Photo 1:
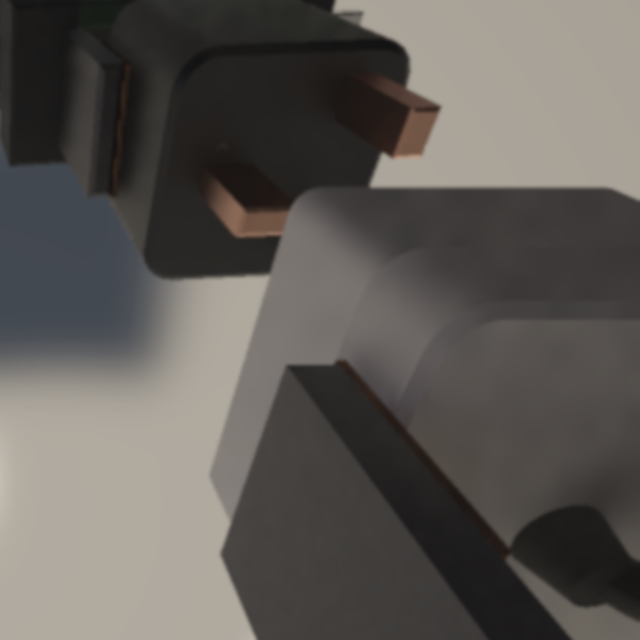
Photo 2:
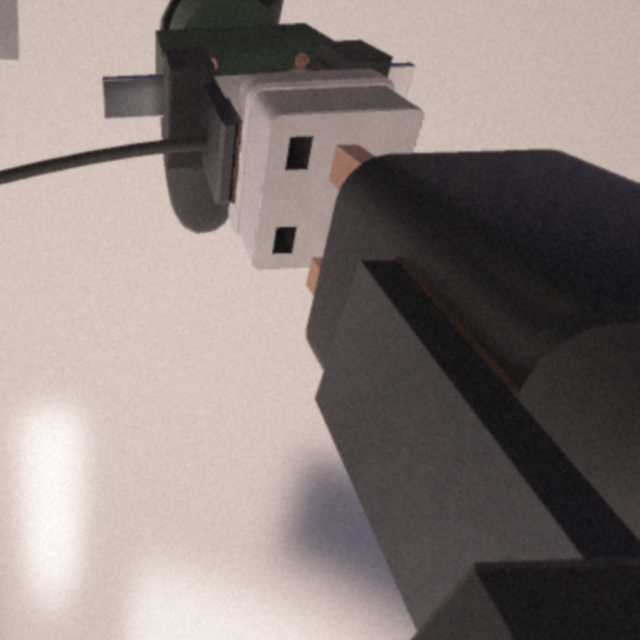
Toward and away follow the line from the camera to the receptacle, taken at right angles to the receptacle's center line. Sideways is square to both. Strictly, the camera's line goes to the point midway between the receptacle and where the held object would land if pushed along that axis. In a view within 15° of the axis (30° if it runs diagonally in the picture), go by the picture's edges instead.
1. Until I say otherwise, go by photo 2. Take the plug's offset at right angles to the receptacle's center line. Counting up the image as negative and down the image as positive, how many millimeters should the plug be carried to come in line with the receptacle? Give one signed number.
+7.2 mm
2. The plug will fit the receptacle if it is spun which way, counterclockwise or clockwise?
counterclockwise
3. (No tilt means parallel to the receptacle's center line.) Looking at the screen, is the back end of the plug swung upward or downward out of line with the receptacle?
upward
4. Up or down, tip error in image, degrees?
Down 3°
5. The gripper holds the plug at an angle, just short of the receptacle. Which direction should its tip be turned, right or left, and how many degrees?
Right, 3 degrees
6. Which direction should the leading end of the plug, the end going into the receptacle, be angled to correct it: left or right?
right
